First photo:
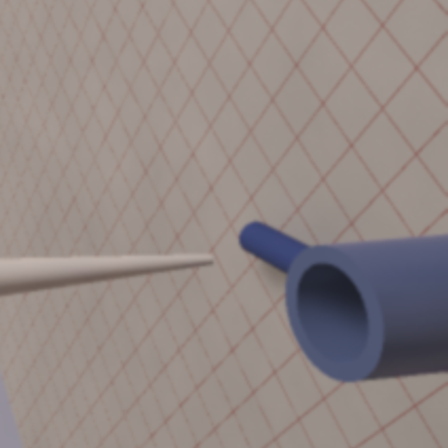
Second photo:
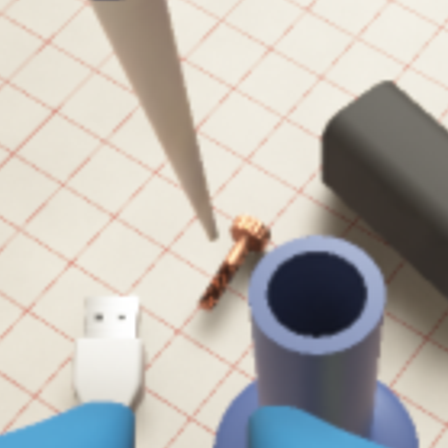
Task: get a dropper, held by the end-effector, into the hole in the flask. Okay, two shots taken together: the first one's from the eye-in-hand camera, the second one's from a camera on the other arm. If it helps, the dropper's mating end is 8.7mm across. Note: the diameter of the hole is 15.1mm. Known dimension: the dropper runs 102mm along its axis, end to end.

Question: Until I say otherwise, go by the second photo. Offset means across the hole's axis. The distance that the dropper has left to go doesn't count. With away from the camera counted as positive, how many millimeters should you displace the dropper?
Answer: -4.4 mm
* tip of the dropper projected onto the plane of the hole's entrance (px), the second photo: (217, 274)
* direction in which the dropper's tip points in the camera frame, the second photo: [0.08, 0.36, 0.93]
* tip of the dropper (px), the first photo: (210, 259)
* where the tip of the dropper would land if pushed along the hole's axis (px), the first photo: (268, 254)
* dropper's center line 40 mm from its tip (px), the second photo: (148, 54)
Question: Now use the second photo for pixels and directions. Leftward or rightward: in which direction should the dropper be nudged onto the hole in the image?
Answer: Rightward
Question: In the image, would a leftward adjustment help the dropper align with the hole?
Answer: No
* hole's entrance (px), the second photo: (316, 293)
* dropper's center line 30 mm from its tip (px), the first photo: (29, 275)
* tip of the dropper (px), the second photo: (212, 235)
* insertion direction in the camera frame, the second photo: [-0.02, 0.41, 0.91]
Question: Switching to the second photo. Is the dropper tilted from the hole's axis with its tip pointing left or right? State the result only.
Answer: right
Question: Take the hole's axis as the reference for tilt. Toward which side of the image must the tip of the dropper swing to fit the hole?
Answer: Left
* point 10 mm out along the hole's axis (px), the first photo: (269, 318)
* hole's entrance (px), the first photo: (330, 312)
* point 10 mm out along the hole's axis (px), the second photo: (316, 257)
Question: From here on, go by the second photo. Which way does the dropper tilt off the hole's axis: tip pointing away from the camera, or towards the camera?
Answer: away
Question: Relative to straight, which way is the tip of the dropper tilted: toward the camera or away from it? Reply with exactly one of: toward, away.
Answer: away
